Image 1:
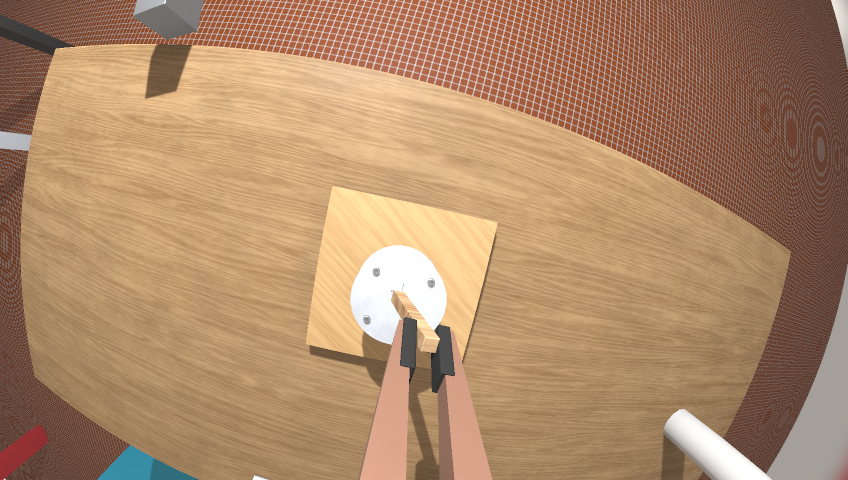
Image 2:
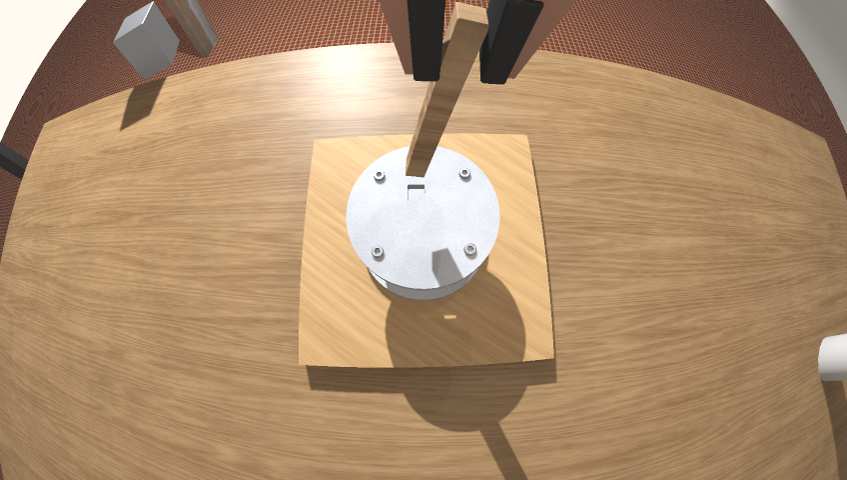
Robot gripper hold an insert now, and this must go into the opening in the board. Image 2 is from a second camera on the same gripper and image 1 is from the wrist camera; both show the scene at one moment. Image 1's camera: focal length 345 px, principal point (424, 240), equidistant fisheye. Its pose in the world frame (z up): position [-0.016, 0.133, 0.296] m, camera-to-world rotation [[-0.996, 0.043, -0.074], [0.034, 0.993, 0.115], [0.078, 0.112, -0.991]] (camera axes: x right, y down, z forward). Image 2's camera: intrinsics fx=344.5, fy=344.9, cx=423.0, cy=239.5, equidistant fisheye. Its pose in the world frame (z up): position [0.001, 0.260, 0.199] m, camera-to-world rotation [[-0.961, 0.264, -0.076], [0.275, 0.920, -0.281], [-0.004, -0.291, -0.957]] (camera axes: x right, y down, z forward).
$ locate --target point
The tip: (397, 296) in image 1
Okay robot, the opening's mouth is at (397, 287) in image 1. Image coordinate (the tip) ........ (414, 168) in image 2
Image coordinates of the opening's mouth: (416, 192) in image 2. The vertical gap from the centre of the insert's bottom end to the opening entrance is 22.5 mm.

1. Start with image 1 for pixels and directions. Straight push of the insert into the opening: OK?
Not yet. Swing the insert's back end 11° left and 2° up in the image, pivoting on its tip. Twist it 2° counterclockwise, as seen from its back end. Then push it straight in.
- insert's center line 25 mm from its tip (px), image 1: (405, 308)
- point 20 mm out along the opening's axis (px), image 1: (397, 295)
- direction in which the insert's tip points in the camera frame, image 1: [-0.27, -0.15, 0.95]
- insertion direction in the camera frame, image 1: [-0.08, -0.11, 0.99]
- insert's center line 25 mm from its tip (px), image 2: (427, 133)
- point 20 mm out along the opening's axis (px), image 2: (414, 171)
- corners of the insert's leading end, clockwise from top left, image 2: (405, 159), (424, 161), (423, 177), (405, 176)
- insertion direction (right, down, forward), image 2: [0.00, 0.29, 0.96]
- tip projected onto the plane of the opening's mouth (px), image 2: (416, 192)
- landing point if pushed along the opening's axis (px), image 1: (397, 287)
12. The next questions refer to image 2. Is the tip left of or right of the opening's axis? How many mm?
0.0 mm
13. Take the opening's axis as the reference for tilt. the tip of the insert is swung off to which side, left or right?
left
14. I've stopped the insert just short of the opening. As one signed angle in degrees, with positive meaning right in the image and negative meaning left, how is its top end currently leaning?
11°
